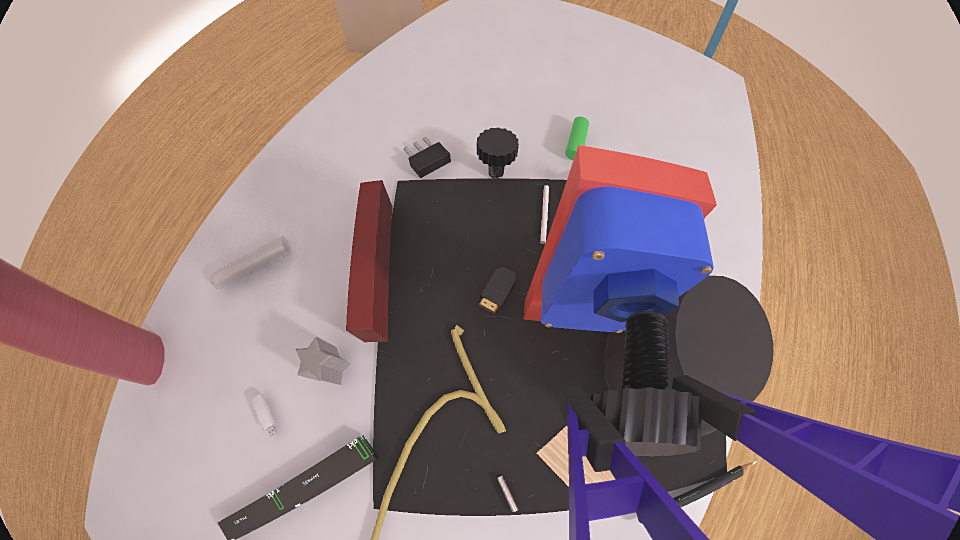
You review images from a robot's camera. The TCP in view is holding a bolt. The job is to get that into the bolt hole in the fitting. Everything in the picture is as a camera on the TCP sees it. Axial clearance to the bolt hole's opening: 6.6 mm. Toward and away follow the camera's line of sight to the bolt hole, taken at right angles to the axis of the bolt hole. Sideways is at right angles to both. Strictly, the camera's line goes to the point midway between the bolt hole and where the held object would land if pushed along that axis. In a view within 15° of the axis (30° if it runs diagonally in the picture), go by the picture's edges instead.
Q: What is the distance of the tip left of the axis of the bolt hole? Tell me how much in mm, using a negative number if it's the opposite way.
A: -3.9
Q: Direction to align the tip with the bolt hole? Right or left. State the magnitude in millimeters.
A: left, 3.9 mm
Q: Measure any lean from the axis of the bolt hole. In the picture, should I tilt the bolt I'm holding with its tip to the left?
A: Yes
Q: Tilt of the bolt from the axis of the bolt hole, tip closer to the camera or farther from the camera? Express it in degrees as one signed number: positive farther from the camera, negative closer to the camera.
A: 12
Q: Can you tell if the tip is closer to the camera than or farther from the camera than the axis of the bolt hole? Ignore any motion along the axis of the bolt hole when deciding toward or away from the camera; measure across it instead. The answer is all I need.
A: closer
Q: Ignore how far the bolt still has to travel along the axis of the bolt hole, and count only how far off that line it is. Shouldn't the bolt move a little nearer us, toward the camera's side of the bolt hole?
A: No
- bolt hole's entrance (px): (636, 310)
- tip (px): (646, 320)
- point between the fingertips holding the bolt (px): (628, 393)
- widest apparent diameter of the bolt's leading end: 39 px
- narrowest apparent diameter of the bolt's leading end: 19 px
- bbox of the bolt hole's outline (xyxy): [615, 303, 656, 316]
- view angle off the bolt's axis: 62 degrees
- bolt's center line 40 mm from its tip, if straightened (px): (644, 434)
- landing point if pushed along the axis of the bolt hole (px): (645, 303)
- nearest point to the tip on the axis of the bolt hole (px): (636, 326)
